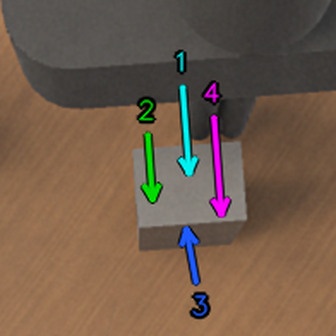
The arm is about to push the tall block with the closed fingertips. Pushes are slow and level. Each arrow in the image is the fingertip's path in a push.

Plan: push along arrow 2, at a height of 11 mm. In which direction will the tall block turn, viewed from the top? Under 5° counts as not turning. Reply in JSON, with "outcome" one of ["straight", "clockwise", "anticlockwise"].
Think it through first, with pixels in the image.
The push goes from [147, 134] to [152, 199].
In the image, it goes mostly down.
The center of mass is at [185, 200]. Projected to the push's height, it's at [183, 210].
The push's line passes left of the center of mass.
Pushing down, left of the center of mass, turns it counterclockwise.
Answer: {"outcome": "anticlockwise"}
